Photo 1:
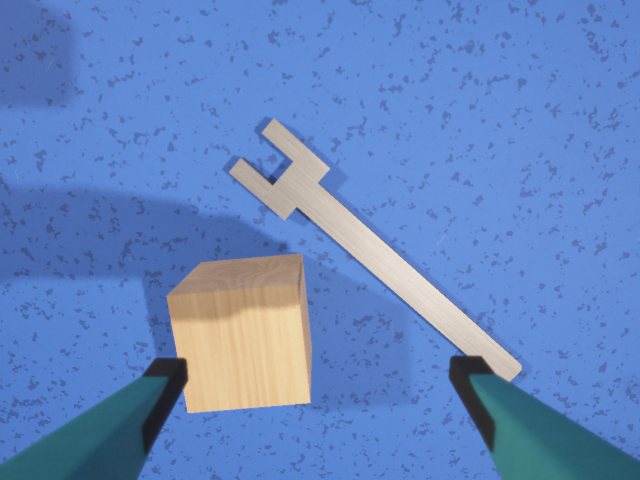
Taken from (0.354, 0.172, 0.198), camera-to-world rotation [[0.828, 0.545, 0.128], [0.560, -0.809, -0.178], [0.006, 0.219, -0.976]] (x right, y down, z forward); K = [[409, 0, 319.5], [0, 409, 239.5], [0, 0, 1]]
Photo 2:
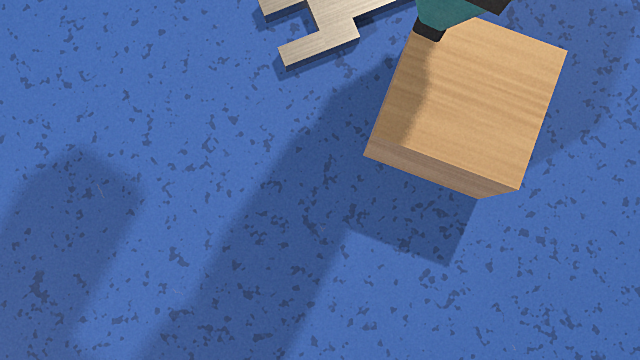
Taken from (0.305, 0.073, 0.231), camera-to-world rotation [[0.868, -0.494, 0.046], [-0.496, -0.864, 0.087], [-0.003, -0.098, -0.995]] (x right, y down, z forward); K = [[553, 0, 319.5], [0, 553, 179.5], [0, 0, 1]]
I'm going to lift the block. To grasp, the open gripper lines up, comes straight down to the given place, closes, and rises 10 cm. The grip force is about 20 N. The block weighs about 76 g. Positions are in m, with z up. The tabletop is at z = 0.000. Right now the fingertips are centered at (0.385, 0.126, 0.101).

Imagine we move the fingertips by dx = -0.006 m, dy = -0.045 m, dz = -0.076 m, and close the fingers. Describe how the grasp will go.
It's held firmly, and lifts cleanly.
